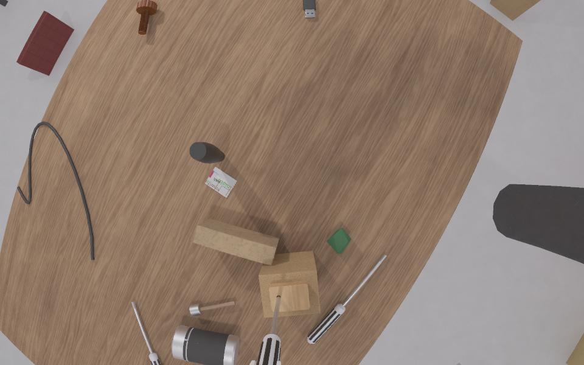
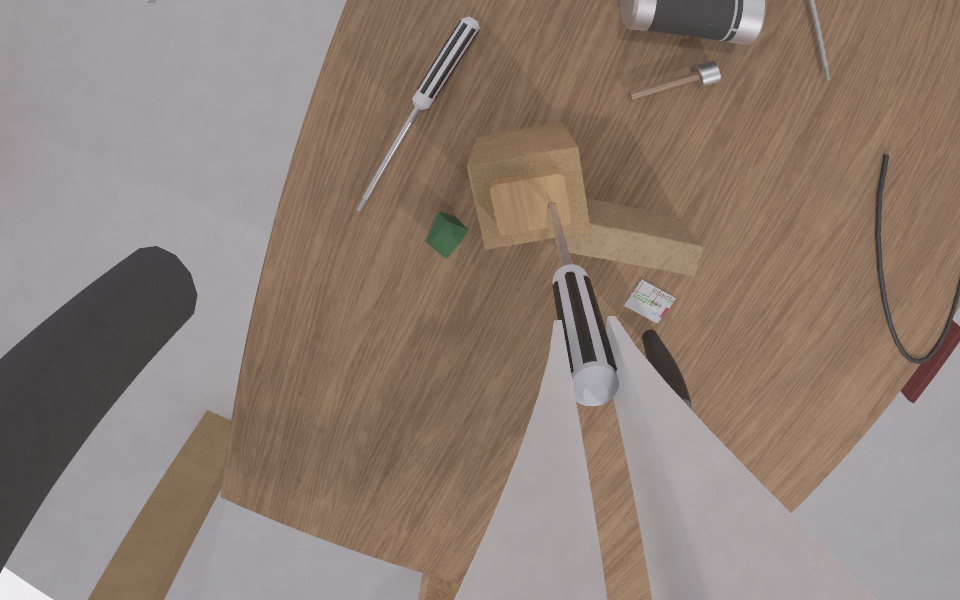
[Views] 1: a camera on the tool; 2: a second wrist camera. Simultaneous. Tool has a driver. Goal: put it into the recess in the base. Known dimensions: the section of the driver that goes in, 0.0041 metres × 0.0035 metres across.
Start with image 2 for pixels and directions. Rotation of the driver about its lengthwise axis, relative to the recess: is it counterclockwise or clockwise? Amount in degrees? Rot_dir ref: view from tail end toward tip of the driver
Unclear from this view: probably between 24 degrees clockwise and 5 degrees counterclockwise. A closer look or another angle would help.
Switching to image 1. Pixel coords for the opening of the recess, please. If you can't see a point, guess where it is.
[278, 297]
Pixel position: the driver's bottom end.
[278, 298]
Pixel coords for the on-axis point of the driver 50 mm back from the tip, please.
[275, 321]
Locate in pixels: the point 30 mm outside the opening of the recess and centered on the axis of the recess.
[276, 309]
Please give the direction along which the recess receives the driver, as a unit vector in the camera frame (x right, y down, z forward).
[0.03, -0.01, 1.00]
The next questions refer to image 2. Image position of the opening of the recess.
[552, 206]
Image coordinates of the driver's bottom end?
[552, 206]
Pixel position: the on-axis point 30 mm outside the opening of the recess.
[557, 227]
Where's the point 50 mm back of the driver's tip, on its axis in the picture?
[561, 244]
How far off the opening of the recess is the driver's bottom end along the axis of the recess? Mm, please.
1.7 mm
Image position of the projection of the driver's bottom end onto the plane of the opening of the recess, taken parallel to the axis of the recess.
[551, 205]
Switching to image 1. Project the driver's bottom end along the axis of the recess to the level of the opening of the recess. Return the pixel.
[278, 297]
